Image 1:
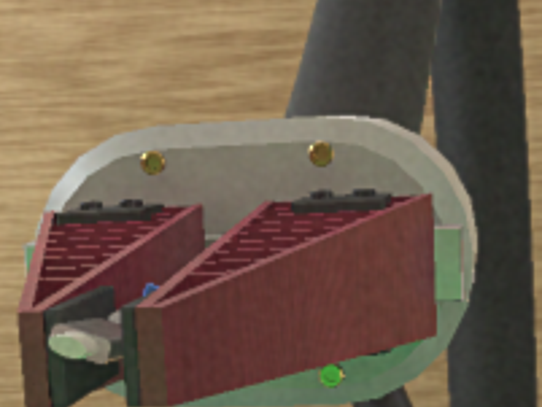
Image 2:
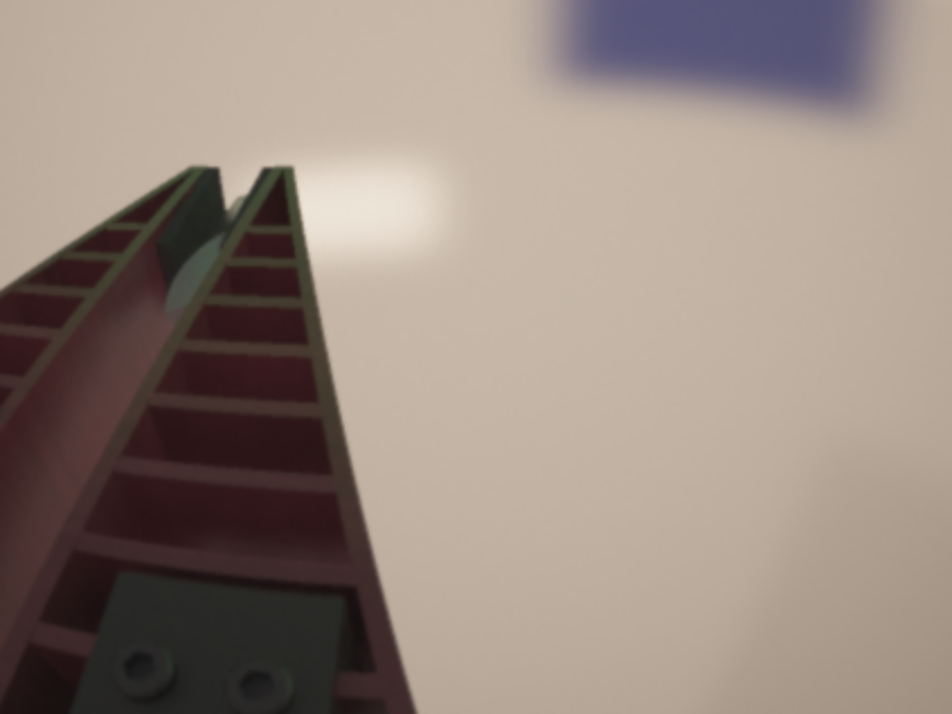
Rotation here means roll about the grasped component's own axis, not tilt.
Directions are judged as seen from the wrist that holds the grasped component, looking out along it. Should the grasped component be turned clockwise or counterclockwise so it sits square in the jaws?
clockwise
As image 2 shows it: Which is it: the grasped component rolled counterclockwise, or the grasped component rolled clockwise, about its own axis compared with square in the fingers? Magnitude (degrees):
counterclockwise, 19°
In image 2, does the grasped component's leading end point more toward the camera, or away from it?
away
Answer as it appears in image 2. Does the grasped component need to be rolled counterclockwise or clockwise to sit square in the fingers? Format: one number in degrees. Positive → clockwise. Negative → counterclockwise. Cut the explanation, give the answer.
19
